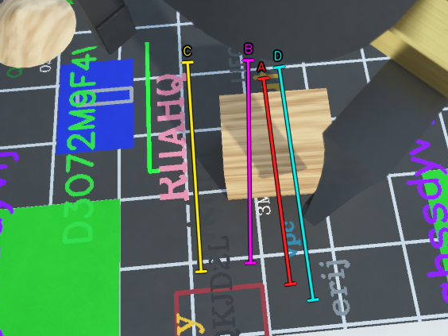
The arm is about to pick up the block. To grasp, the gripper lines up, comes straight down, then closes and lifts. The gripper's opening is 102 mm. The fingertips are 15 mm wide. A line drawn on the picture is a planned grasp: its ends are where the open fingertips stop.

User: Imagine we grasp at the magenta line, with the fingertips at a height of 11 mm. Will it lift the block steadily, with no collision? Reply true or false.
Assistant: true
